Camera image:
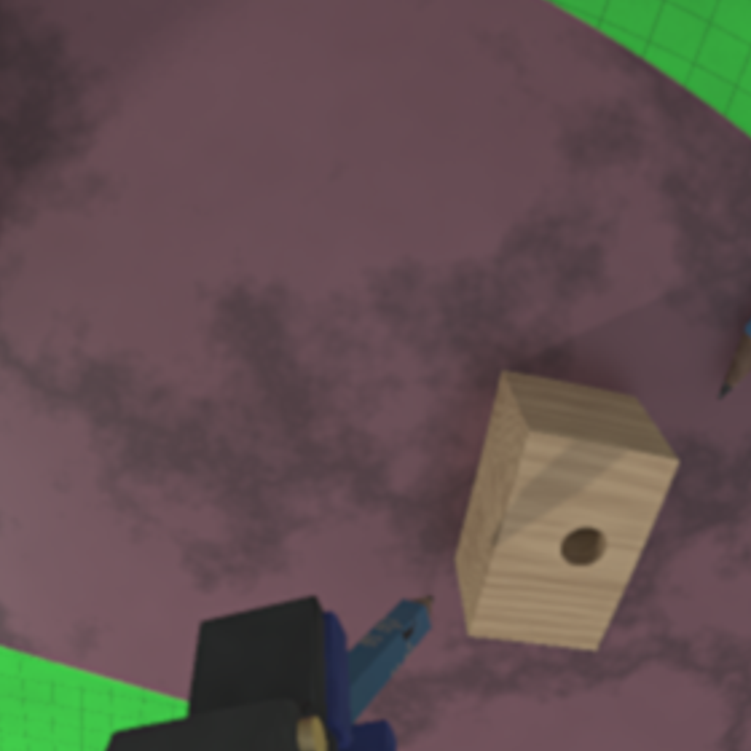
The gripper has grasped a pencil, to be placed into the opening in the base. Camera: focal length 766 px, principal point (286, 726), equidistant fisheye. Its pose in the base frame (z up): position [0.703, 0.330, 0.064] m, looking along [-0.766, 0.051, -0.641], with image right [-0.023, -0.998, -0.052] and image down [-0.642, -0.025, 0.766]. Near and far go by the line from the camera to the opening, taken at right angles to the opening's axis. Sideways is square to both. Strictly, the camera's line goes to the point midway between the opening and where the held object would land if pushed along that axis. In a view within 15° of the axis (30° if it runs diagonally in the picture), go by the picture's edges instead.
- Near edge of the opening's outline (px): (580, 527)
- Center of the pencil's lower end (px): (431, 597)

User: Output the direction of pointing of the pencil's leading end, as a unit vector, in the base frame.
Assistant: [-0.38, -0.35, -0.86]
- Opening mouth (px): (583, 547)

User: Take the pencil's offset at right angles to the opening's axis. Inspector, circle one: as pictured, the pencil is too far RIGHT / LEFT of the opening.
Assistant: Left

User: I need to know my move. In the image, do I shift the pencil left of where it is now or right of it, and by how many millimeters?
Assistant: Right of it, 42 mm

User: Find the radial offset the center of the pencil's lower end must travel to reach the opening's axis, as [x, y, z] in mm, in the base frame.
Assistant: [13.4, -39.4, 0.0]
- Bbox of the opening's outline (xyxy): [560, 527, 607, 566]

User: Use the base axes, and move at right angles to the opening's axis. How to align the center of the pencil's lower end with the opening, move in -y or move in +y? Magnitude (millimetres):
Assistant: -y, 39 mm
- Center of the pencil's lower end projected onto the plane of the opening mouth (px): (428, 579)

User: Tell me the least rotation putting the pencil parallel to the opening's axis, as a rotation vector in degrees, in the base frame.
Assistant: [21, -23, 0]

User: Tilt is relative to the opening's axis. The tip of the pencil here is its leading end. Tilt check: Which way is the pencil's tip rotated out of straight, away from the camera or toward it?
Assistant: The tip is rotated 29.2° away from the camera.
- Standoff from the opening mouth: 7 mm
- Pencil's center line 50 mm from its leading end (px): (371, 662)

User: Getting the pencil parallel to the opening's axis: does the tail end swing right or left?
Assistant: Right

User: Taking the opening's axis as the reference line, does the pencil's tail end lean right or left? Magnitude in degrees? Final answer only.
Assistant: Left, 10.9°
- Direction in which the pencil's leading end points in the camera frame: [0.40, -0.40, 0.82]
